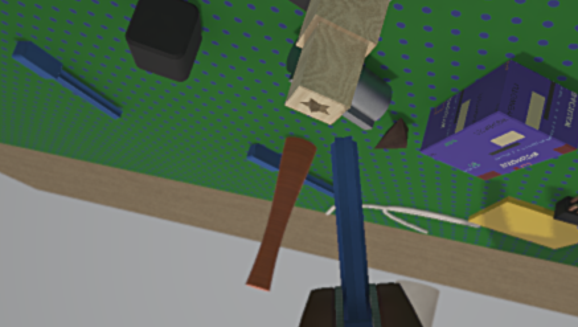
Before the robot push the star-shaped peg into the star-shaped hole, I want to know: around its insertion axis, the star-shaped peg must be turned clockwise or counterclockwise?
Clockwise
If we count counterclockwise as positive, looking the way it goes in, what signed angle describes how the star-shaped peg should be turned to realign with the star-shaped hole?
-23°
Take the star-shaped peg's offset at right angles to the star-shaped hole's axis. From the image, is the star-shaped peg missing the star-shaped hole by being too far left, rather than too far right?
No
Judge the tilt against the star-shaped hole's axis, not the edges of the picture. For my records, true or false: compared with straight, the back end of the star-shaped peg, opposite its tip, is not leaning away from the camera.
True
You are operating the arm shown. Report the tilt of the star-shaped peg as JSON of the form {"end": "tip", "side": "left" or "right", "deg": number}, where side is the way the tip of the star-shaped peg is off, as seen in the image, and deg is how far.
{"end": "tip", "side": "left", "deg": 19}
